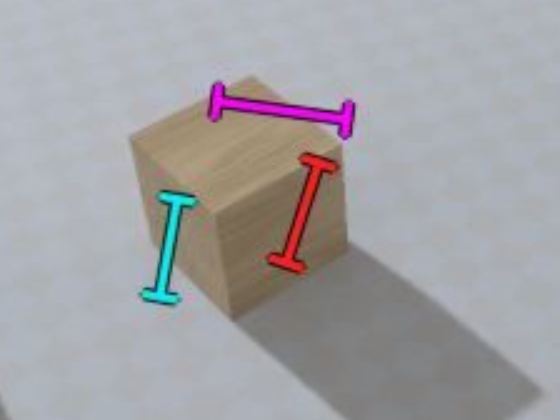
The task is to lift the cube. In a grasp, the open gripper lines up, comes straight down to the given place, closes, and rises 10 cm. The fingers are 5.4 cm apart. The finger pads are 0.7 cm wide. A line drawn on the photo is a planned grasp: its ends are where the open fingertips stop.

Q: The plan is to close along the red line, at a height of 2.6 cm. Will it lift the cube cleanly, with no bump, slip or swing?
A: No
